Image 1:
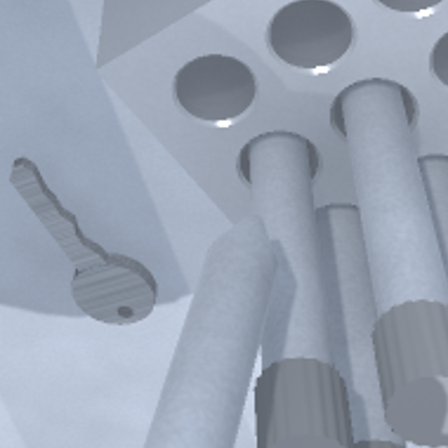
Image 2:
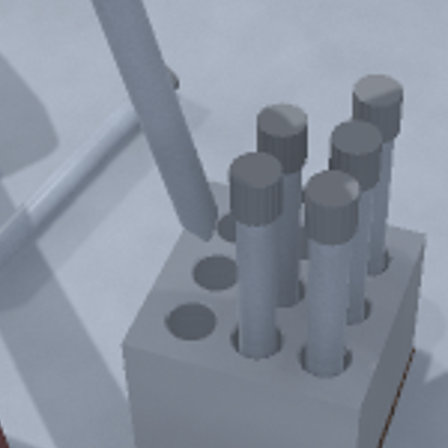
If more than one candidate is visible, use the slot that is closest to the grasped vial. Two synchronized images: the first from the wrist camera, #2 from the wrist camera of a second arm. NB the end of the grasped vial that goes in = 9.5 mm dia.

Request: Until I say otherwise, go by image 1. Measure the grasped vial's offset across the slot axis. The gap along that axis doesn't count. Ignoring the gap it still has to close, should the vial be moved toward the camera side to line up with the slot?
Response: Yes
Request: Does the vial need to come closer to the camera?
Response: Yes.
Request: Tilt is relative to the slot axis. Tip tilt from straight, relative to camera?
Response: 2.0° away from the camera.
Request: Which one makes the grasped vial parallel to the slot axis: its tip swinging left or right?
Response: left
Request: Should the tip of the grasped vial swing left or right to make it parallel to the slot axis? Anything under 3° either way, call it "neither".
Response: left
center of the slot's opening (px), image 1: (215, 91)
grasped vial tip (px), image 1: (254, 221)
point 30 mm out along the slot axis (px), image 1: (218, 219)
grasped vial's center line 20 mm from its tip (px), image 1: (224, 323)
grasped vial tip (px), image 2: (207, 237)
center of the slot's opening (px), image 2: (191, 320)
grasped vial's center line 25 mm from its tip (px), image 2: (181, 171)
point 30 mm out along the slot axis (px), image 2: (186, 238)
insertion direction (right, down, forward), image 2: [-0.05, 0.68, 0.74]
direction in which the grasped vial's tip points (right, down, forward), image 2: [0.14, 0.58, 0.80]
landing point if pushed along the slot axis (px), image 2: (211, 315)
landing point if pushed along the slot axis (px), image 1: (247, 99)
